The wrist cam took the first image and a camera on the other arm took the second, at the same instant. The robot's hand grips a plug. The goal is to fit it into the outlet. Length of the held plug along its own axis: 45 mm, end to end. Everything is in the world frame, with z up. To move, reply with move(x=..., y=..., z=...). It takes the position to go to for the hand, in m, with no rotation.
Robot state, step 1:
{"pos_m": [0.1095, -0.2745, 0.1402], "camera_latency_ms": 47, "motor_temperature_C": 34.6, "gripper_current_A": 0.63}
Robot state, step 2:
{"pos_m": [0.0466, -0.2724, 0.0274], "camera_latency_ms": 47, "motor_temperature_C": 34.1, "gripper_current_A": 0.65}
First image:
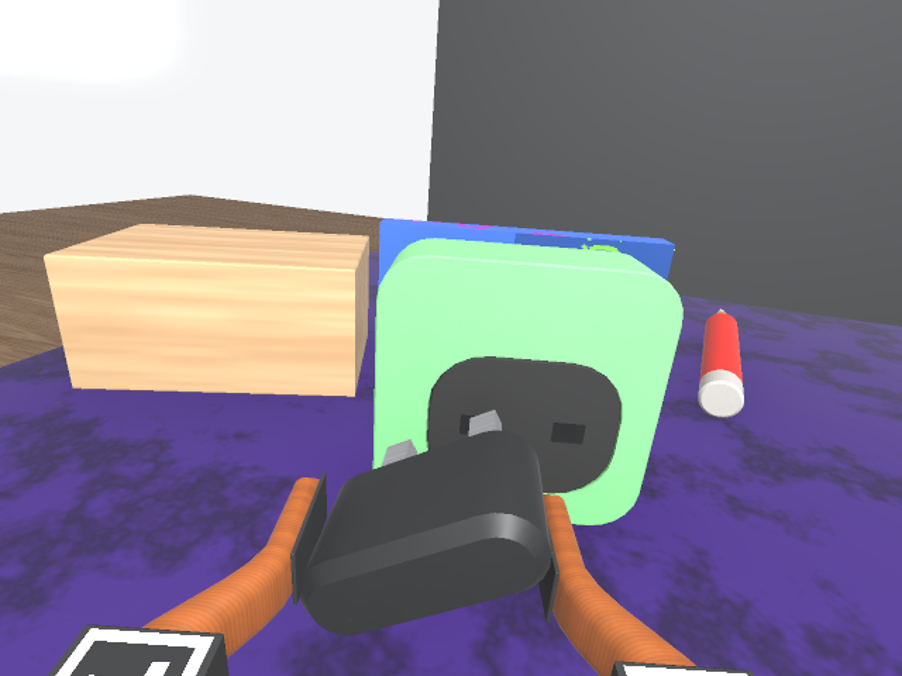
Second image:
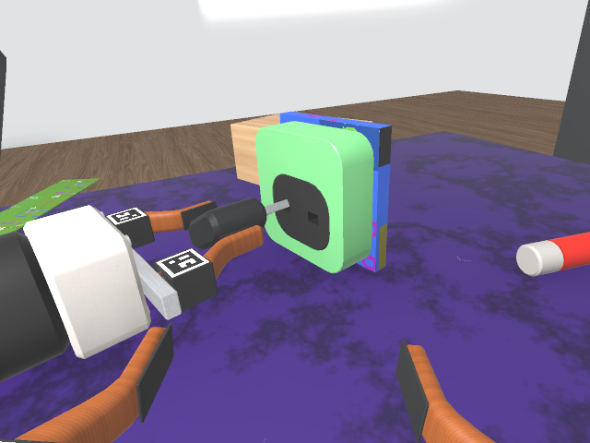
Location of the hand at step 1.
[0.1095, -0.2745, 0.1402]
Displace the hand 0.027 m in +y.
move(x=0.0466, y=-0.2454, z=0.0274)
